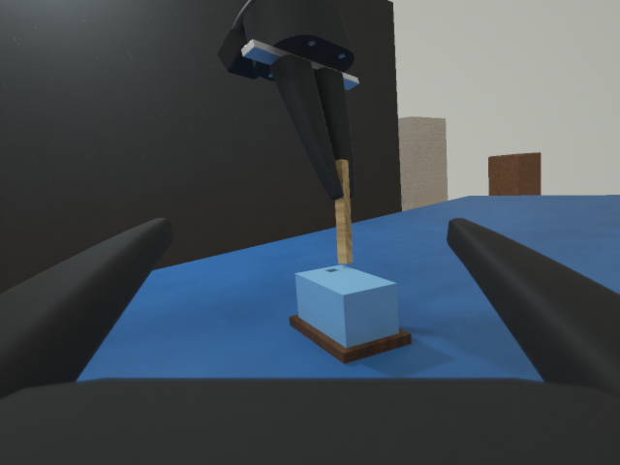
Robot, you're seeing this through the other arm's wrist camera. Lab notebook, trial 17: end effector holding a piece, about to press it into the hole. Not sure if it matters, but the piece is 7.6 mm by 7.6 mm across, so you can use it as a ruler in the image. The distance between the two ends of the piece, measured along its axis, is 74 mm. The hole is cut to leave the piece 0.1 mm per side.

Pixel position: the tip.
(345, 263)
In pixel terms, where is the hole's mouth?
(332, 270)
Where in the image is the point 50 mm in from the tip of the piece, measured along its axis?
(342, 193)
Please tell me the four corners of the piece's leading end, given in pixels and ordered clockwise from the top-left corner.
(339, 264), (344, 263), (351, 263), (346, 264)
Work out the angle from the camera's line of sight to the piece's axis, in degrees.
87°
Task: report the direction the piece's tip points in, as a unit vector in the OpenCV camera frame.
[0.05, 1.00, -0.01]
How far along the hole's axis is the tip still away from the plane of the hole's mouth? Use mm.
2 mm
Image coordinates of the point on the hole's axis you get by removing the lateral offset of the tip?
(332, 267)
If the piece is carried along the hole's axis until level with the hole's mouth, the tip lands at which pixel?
(345, 266)
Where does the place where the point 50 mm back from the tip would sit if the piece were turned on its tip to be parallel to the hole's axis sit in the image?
(341, 193)
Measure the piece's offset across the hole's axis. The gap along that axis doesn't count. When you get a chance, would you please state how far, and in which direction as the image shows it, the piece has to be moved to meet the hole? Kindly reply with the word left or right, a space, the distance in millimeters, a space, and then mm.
left 9 mm
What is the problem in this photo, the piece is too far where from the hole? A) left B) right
B
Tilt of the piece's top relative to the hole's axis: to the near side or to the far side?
far side
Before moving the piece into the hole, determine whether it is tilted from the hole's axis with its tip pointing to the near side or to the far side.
near side
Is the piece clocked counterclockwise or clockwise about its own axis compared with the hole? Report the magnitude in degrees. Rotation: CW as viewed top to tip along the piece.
Hard to tell from this view: somewhere between 16° counterclockwise and 60° counterclockwise. I'd look again from closer, or from another side.
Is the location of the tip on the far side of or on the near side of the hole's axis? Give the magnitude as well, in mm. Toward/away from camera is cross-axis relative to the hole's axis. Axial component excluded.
Unclear from this view: probably between 3 mm to the near side and 10 mm to the far side. I'd look again from closer, or from another side.
